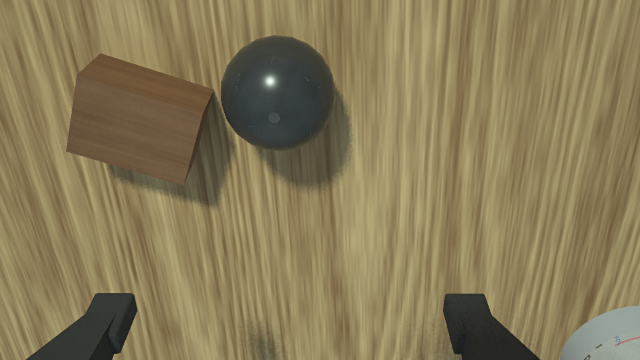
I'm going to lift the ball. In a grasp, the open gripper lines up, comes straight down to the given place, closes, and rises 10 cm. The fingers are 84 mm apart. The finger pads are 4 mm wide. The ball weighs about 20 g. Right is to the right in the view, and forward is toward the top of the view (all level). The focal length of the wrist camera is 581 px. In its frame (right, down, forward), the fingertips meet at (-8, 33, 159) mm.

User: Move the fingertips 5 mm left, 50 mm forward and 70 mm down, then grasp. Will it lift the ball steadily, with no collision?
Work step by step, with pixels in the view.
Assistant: Open fingertips: (158, 47) and (408, 46)
Their height above the table: 20 mm
Way in: clear.
The fingers overlap it by 13 mm from their tips.
They meet a corner or a slope.
That's too steep for friction to hold.
Answer: No.
